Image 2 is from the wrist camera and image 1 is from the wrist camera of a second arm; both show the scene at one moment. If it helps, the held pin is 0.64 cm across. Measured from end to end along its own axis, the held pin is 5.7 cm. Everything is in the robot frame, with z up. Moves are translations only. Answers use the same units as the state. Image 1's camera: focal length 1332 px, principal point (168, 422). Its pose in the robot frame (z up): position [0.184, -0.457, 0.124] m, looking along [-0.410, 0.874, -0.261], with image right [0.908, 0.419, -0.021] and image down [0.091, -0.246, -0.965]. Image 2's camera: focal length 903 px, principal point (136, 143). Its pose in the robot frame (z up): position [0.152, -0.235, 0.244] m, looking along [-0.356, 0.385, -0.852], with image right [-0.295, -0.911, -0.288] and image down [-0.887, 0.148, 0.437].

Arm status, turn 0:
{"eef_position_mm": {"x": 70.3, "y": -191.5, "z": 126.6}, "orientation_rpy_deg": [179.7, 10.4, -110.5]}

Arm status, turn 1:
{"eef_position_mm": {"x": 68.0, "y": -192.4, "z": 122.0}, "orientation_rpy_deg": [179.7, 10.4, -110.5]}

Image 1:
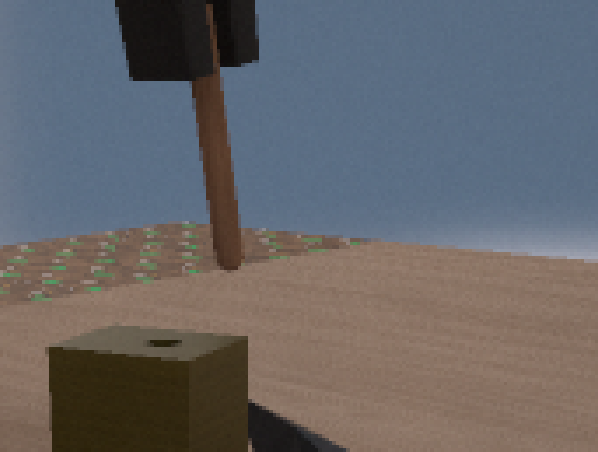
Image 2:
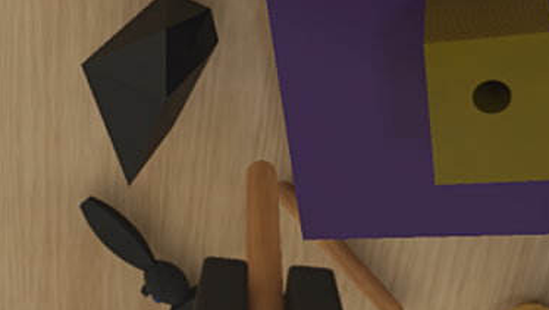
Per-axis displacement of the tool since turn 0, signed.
{"x": -2.3, "y": -0.9, "z": -4.6}

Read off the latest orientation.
[179.7, 10.4, -110.5]

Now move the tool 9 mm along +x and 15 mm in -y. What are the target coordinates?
{"x": 77.0, "y": -207.4, "z": 122.0}
